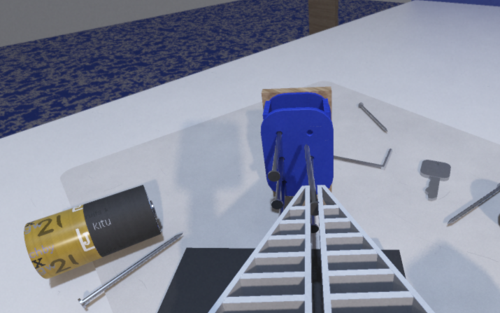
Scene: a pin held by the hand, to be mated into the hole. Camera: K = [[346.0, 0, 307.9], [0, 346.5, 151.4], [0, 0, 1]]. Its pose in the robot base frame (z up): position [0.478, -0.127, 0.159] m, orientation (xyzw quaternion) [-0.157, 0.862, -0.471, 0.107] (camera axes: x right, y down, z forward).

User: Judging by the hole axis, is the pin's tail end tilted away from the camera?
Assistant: no

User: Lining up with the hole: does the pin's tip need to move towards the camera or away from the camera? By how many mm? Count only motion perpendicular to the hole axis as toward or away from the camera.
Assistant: 0.3 mm towards

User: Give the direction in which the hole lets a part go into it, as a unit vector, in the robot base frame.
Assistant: [0.38, -0.92, 0.00]

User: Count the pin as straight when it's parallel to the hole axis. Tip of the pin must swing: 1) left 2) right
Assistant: 2

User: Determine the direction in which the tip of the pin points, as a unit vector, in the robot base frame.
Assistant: [0.43, -0.89, -0.13]

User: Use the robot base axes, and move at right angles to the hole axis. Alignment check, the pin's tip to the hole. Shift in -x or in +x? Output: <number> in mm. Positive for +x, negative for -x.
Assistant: -2.0

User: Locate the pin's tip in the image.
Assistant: (306, 144)

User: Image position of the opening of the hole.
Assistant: (309, 132)

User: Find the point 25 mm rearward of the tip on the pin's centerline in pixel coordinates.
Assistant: (309, 165)

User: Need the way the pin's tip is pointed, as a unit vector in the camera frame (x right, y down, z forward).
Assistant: [-0.06, -0.42, 0.91]

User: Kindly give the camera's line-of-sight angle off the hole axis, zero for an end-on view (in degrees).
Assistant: 29

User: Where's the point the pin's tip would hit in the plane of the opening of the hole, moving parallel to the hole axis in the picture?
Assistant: (306, 133)

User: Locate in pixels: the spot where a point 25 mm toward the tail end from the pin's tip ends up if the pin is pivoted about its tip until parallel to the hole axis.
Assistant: (306, 171)
